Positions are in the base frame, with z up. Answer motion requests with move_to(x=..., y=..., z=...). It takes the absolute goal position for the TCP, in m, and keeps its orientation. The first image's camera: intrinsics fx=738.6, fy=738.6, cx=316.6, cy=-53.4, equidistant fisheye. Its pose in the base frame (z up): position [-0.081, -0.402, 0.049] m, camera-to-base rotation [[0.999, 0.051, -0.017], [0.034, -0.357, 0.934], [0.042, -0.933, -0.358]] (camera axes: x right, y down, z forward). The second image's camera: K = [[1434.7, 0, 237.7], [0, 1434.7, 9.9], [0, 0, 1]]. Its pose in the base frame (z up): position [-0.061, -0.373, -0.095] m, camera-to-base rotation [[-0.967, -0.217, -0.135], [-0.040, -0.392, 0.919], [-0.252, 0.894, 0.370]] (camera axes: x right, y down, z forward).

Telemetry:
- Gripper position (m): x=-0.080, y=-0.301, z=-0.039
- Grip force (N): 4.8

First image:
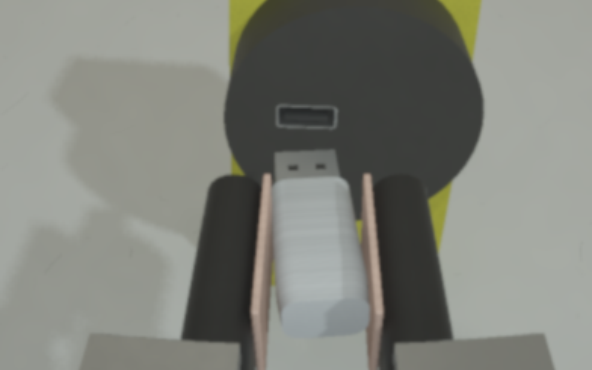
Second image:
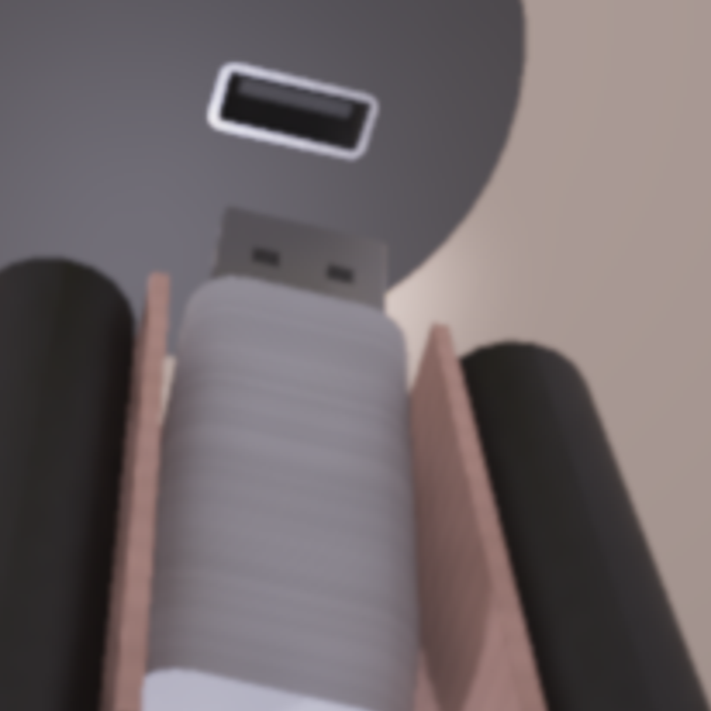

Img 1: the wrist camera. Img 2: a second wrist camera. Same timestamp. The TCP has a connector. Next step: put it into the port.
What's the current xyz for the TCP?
x=-0.080, y=-0.301, z=-0.039

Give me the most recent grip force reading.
4.8 N

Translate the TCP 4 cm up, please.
move_to(x=-0.080, y=-0.301, z=0.001)

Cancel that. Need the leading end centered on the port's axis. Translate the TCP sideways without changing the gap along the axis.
move_to(x=-0.080, y=-0.301, z=-0.041)
